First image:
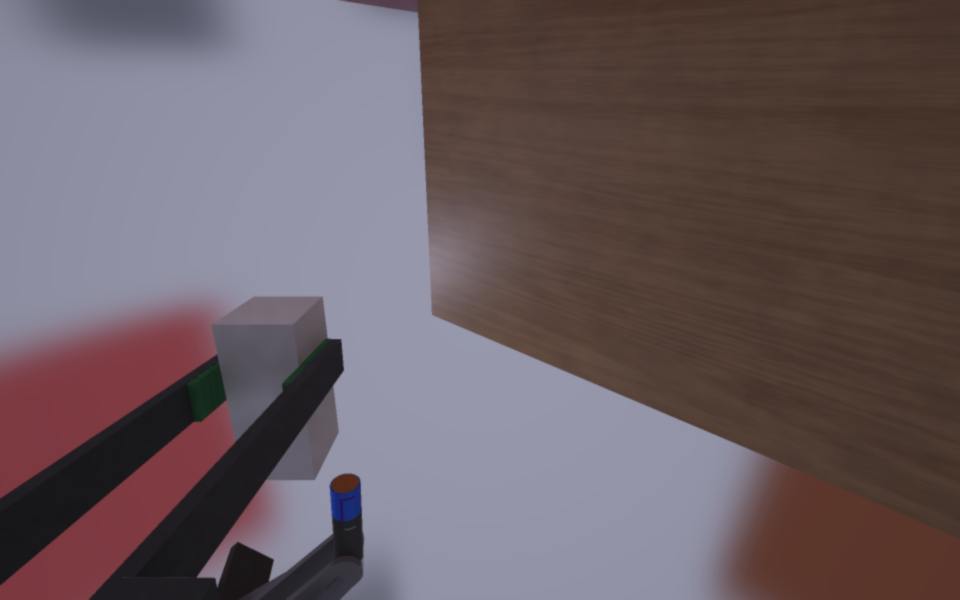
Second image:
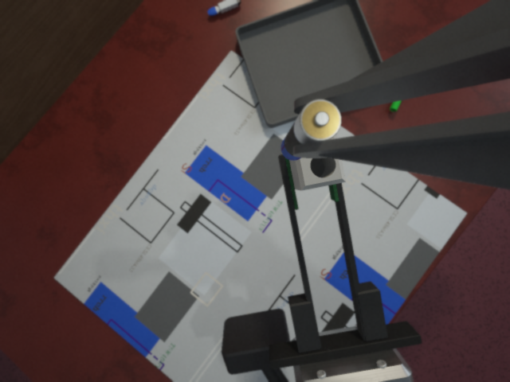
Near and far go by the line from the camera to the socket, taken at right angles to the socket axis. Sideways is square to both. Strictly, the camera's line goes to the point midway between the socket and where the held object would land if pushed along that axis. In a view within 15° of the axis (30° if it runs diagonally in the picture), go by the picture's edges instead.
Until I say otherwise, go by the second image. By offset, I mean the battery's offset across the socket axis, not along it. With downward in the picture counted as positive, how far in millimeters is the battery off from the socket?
-6.2 mm
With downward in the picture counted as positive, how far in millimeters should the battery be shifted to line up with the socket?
+6.2 mm
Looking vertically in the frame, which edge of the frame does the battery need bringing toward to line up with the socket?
The bottom edge
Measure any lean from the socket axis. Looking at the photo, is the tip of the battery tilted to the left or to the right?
To the left.
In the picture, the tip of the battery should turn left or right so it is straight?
right
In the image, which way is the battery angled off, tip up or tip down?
Tip down
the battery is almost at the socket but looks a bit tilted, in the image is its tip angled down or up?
its tip is angled down.
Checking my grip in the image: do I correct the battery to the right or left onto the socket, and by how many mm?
Right, 15.4 mm
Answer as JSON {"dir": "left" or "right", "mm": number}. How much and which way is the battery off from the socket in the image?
{"dir": "left", "mm": 15.4}
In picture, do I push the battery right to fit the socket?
Yes
